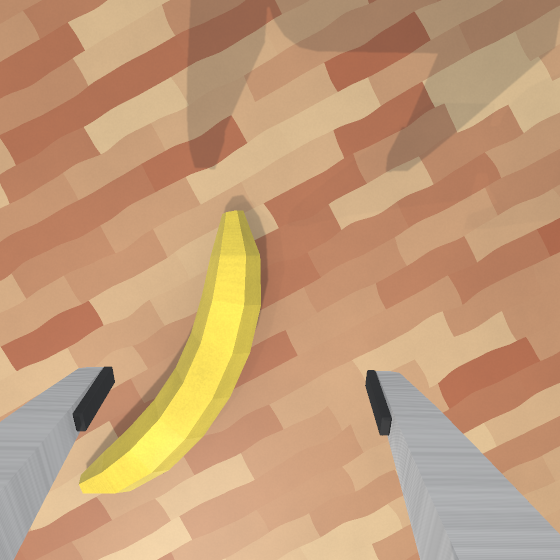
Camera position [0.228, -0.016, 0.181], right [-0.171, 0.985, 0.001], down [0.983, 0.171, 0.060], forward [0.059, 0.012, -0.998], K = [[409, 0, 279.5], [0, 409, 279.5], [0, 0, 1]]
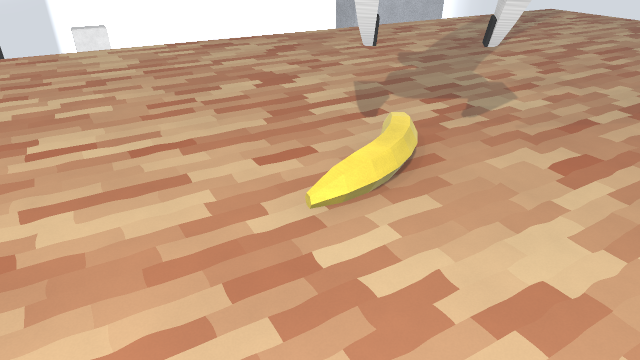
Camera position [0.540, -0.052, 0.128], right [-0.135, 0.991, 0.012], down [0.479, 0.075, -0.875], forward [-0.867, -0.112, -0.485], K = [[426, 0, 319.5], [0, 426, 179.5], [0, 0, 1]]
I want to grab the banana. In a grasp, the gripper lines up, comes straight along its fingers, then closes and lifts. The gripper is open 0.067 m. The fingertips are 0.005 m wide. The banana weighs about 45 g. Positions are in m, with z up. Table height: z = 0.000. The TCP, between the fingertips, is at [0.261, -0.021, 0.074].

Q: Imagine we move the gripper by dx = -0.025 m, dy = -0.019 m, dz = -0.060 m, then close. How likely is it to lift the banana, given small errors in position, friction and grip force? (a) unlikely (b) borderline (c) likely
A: b

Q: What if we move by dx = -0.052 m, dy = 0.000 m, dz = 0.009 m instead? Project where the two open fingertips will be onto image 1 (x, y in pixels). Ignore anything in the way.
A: [131, 173] and [413, 177]

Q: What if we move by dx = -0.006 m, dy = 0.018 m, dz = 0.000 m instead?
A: [183, 363] and [435, 367]

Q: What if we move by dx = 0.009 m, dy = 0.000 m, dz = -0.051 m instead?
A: [163, 358] and [334, 361]

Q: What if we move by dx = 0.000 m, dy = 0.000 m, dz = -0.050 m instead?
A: [166, 336] and [338, 338]

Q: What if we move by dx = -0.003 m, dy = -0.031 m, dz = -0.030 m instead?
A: [61, 323] and [259, 326]

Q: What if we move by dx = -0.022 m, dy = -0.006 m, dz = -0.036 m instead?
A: [147, 279] and [337, 282]
